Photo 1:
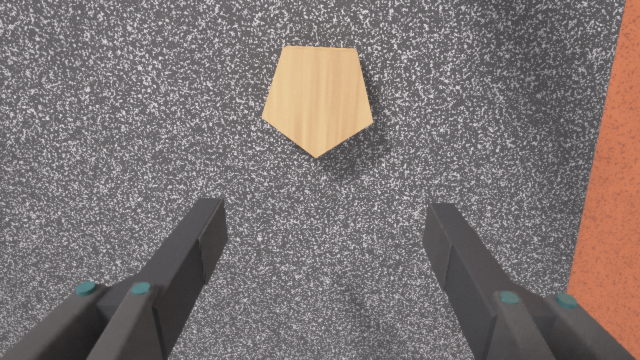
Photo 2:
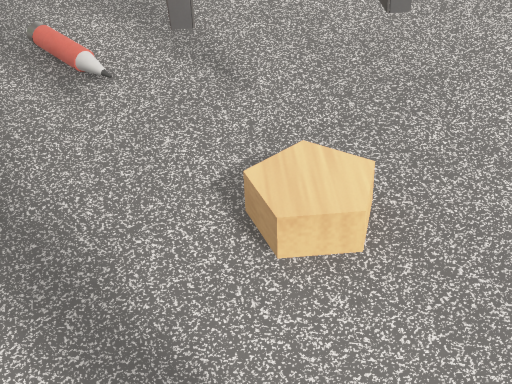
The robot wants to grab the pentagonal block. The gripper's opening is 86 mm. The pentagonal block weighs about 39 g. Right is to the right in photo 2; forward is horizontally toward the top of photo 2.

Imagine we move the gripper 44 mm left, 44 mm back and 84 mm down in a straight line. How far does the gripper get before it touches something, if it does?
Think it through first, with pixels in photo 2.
Path of the gripper's tip: (288, 11) to (201, 218)
Height above the table: 91 mm to 7 mm
After 85 mm, a finger hits the pentagonal block at (310, 184).
Answer: About 85 mm
